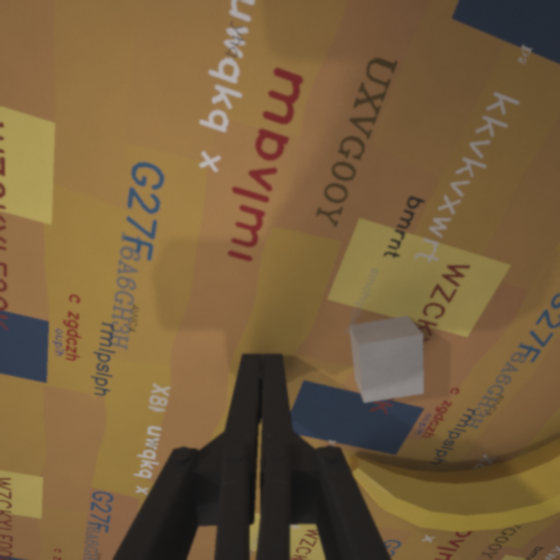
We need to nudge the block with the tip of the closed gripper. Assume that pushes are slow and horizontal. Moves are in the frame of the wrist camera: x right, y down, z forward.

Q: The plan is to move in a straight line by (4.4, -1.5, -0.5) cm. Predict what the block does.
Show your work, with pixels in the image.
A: The push goes from (262, 375) to (361, 344).
In the image, it goes mostly right.
The center of mass is at (385, 358).
The push's line passes above the center of mass.
Pushing right, above the center of mass, turns it clockwise.
Answer: It slides, and turns clockwise by about 10° (seen from above).

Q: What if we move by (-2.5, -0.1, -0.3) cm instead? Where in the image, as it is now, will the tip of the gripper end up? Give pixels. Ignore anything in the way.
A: (206, 375)
